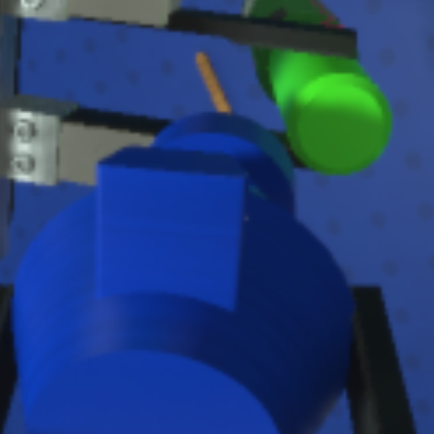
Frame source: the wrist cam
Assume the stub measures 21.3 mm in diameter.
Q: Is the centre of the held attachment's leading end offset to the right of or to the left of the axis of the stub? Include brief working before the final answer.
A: Leading end at (217, 185), stub at (341, 127)
Gap along the axis ≈ 6.7 mm
Pushed straight on, it lands at (217, 174)
Its miss has a component of 132.1 px to the left
Scale that way ≈ 5.05 px/mm
Offset = 132.1 / 5.05 = 26.2 mm
Answer: Left
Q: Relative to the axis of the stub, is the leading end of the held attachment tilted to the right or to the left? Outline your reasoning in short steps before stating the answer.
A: Leading end at (217, 185)
50 mm back along its center line: (184, 322)
If it were straight, that would be at (219, 305)
The difference has a component of 38.5 px to the left
At about 7.13 px/mm, that's 38.5 / 7.13 = 5.4 mm
Its rear end leans asin(5.4 / 50) = 6° that way, so its leading end points to the right
Answer: Right
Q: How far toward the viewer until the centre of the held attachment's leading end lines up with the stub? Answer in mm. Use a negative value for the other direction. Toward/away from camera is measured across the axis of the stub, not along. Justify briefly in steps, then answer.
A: Leading end at (217, 185), stub at (341, 127)
Gap along the axis ≈ 6.7 mm
Pushed straight on, it lands at (217, 174)
Its miss has a component of 15.2 px away from the viewer
Scale that way ≈ 4.8 px/mm
Offset = 15.2 / 4.8 = 3.2 mm
Answer: +3.2
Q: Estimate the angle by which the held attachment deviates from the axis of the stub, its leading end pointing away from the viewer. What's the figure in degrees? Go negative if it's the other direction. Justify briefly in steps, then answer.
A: Leading end at (217, 185)
50 mm back along its center line: (184, 322)
If it were straight, that would be at (219, 305)
The difference has a component of 9.8 px away from the viewer
At about 6.35 px/mm, that's 9.8 / 6.35 = 1.5 mm
Its rear end leans asin(1.5 / 50) = 2° that way, so its leading end points toward the viewer
Answer: -2
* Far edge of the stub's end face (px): (350, 167)
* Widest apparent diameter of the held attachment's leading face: 157 px
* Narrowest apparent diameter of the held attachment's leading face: 143 px
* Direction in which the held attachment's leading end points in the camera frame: [0.09, -0.26, 0.96]
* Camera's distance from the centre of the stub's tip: 17.5 cm
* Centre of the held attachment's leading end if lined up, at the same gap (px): (346, 137)
